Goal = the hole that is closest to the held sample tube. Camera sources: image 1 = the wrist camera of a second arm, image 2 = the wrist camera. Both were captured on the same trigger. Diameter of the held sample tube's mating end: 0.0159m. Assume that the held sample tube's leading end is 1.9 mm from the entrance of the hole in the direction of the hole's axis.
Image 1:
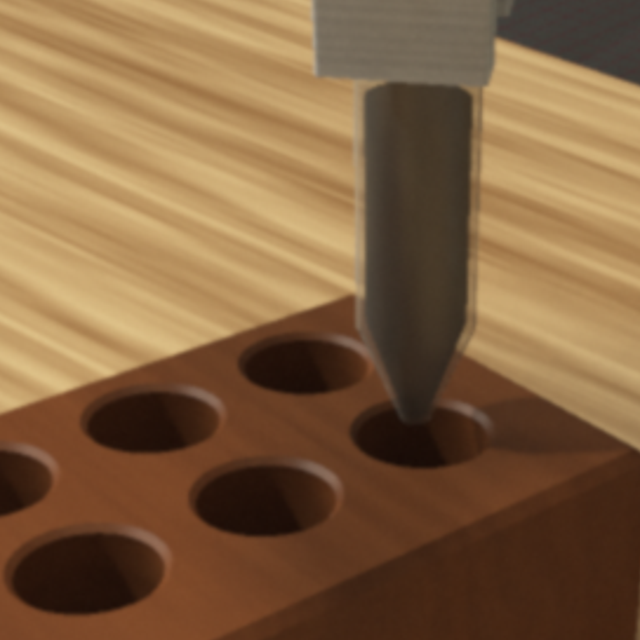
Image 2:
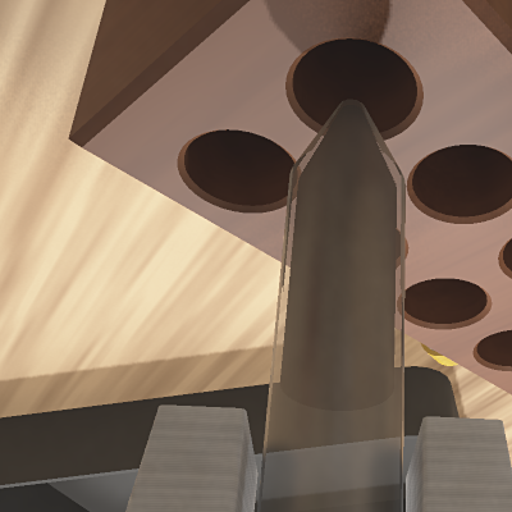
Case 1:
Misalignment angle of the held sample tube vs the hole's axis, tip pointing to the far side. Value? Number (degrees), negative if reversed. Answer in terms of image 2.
0

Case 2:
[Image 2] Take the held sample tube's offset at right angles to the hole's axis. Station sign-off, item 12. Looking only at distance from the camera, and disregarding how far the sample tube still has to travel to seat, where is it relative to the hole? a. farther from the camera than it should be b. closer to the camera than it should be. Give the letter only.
a

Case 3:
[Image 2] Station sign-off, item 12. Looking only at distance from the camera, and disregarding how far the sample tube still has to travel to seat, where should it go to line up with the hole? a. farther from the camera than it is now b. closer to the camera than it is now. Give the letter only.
b

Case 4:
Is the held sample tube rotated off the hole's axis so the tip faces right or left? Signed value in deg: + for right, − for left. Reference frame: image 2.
0
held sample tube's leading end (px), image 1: (415, 417)
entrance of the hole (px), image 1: (422, 431)
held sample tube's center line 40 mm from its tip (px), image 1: (418, 138)
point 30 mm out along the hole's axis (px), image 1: (424, 228)
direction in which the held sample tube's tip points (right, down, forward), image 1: [-0.03, 0.84, 0.53]
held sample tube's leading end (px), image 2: (352, 109)
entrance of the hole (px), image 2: (355, 94)
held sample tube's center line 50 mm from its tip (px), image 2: (335, 423)
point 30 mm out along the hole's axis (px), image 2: (346, 263)
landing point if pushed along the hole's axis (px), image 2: (352, 99)
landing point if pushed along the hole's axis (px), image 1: (415, 429)

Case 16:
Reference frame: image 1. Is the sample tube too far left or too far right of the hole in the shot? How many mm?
Left, 1 mm

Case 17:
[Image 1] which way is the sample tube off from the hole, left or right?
left
